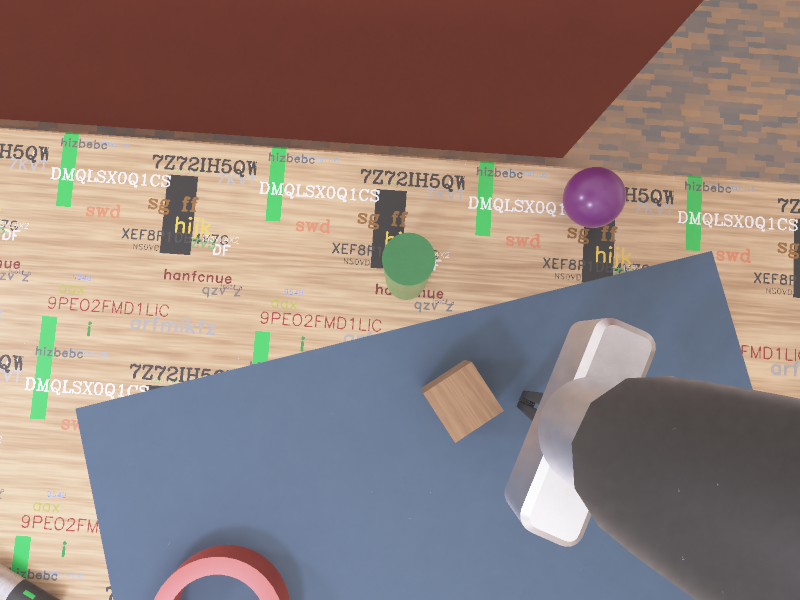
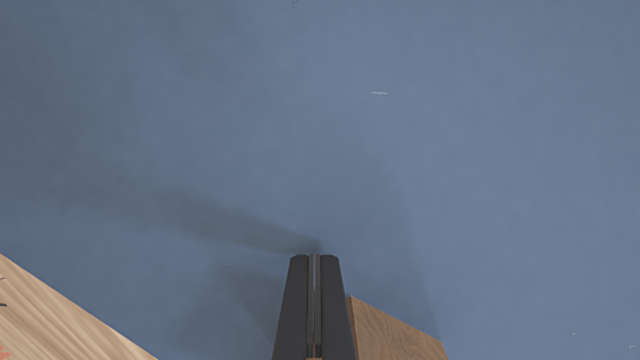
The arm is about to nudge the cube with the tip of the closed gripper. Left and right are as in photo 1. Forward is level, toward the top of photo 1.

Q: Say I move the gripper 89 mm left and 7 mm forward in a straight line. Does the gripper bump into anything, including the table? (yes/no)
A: yes
